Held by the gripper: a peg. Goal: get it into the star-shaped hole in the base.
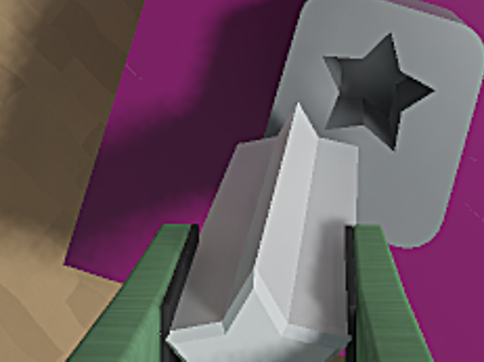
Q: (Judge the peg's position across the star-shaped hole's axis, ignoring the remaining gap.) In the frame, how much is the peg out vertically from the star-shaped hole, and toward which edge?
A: 14 mm, toward the bottom edge
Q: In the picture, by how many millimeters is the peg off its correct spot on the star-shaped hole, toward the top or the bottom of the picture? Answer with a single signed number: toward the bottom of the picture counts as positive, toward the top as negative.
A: +14 mm
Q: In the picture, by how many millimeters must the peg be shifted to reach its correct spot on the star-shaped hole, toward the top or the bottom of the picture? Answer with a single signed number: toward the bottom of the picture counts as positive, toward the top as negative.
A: -14 mm
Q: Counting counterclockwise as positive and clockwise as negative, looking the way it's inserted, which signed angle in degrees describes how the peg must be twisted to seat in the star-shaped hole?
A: -16.1°
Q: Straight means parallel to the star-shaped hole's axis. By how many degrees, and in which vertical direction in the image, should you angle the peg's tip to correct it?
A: 6.3° down
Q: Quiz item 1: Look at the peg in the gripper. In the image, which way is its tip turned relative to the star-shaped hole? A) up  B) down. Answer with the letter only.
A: A
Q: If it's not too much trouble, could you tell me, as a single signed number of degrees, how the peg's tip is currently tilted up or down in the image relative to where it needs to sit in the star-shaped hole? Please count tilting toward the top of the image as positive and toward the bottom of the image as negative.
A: +6.3°
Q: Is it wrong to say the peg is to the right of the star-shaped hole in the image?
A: Yes
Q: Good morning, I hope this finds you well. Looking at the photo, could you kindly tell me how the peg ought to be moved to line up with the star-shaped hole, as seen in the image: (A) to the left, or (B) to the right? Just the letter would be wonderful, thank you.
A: B
